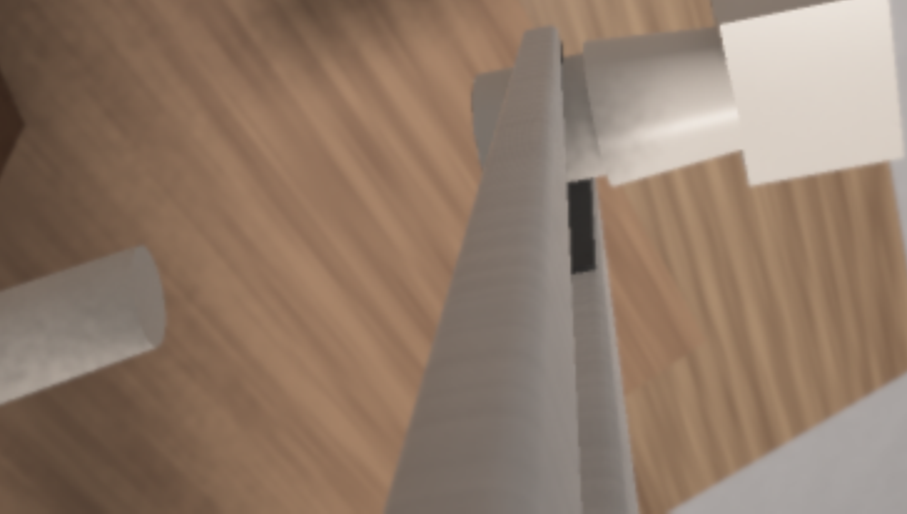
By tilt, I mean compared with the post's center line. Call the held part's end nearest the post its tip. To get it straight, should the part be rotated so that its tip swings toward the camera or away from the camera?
Toward the camera

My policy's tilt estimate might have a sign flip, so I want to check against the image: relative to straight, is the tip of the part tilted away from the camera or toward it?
The tip is tilted away from the camera.

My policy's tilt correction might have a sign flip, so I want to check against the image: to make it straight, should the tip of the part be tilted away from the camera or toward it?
The tip should be tilted toward the camera.

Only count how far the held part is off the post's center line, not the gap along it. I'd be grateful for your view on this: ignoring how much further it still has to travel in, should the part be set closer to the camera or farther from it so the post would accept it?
closer

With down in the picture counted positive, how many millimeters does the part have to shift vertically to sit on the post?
6.0 mm

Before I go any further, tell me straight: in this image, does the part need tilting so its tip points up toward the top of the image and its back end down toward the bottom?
No

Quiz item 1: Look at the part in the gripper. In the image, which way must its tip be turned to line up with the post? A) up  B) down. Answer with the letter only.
B
